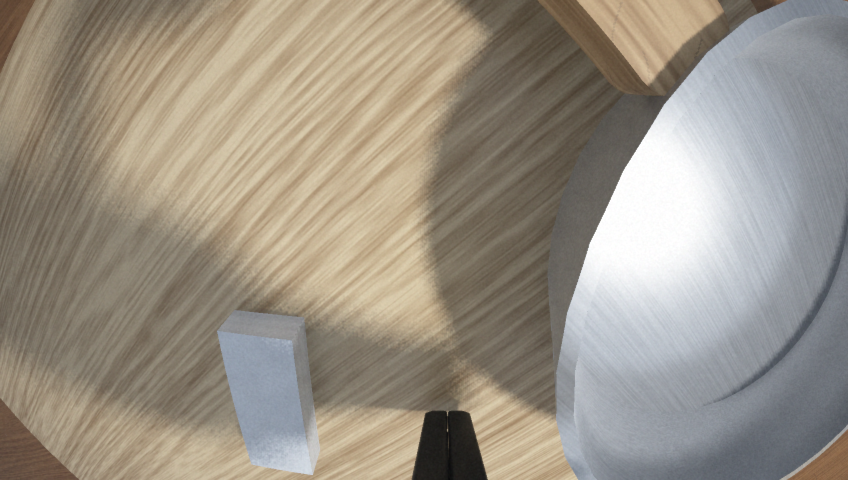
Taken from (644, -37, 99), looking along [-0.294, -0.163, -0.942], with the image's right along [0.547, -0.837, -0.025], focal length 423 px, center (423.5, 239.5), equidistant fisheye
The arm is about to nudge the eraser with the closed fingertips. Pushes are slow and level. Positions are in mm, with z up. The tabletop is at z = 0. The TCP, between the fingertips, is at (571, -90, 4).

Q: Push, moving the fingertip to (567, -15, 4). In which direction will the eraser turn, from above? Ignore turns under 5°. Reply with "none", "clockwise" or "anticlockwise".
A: anticlockwise

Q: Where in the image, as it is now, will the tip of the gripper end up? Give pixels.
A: (219, 299)

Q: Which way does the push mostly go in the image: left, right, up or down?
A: left

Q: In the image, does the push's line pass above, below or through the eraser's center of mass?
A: Above it
